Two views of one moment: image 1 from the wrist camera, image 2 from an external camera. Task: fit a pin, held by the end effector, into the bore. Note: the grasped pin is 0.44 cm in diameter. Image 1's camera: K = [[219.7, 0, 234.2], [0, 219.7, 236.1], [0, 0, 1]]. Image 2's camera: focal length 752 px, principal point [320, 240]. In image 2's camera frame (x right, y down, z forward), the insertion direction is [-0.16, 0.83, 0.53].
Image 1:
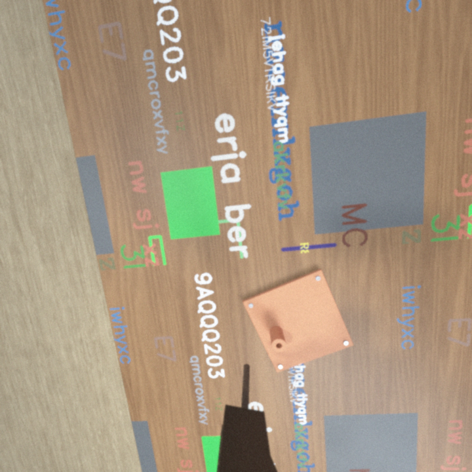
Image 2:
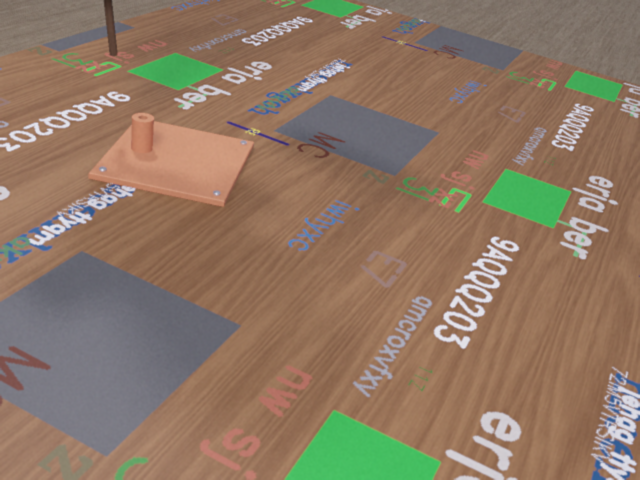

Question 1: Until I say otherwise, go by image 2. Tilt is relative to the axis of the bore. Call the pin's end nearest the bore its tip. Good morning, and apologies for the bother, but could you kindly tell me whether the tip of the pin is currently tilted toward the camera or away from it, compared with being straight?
Away
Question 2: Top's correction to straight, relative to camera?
4° away from the camera.
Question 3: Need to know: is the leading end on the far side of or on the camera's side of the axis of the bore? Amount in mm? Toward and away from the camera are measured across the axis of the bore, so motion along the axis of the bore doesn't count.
19.8 mm to the far side
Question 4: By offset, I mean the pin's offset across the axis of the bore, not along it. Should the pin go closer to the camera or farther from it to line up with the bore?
Closer
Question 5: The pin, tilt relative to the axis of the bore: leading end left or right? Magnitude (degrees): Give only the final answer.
6° right
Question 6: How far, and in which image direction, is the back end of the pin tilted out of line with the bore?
6° to the left
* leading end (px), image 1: [246, 366]
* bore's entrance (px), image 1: [279, 345]
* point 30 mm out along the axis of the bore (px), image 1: [285, 375]
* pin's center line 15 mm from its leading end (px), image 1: [245, 386]
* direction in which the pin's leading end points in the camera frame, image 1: [0.09, -0.29, 0.95]
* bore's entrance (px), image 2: [143, 117]
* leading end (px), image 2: [113, 54]
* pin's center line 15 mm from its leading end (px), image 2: [110, 28]
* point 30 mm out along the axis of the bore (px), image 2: [145, 65]
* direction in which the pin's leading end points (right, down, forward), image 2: [-0.07, 0.79, 0.62]
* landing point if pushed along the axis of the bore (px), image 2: [112, 100]
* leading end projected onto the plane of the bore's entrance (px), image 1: [247, 341]
